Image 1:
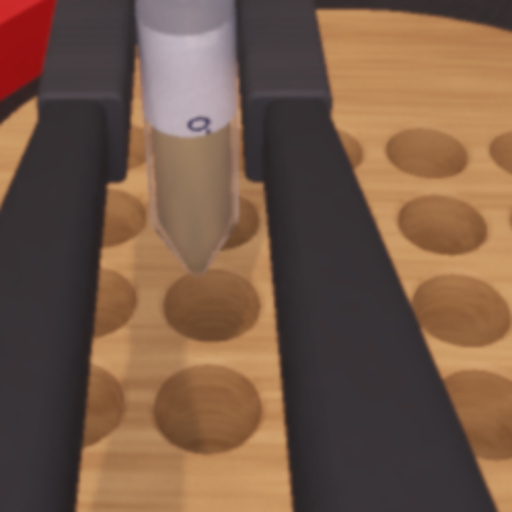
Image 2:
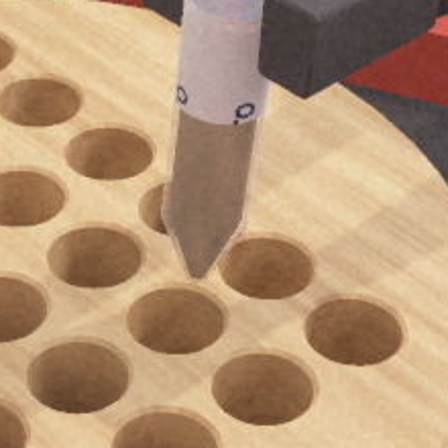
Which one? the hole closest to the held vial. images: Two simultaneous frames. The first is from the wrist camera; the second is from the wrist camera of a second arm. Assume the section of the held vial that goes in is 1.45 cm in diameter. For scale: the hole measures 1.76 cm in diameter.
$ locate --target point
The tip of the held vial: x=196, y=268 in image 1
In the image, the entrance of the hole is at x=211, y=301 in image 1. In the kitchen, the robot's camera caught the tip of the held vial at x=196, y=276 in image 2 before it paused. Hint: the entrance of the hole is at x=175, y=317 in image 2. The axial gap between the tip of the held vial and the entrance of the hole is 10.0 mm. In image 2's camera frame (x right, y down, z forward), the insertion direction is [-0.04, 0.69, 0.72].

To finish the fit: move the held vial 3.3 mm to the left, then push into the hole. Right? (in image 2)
Not yet. Tilt the held vial's top 3° to the left, pivoting on its tip. Then make that move, and guide it straight in.
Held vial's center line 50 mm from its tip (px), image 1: x=186, y=32
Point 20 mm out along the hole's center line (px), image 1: x=212, y=216
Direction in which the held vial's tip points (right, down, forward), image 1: [0.01, 0.81, 0.58]
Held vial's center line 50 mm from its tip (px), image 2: x=230, y=21
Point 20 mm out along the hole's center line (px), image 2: x=179, y=229
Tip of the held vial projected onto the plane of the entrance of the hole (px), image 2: x=194, y=319
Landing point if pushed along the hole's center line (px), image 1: x=196, y=309
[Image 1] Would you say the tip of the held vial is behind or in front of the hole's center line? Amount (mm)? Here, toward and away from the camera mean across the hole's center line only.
In front, 2.1 mm
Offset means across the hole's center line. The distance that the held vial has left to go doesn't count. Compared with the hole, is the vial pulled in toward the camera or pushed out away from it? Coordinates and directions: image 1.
Pulled in
